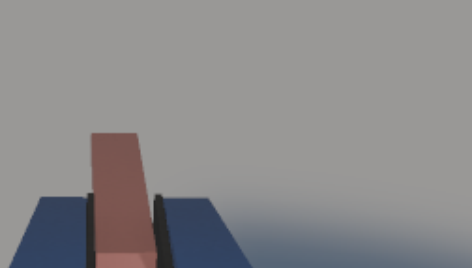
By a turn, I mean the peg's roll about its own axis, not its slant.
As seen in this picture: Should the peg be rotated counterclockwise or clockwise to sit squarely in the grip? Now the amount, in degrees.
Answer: 0°
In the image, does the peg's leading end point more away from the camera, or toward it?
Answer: away
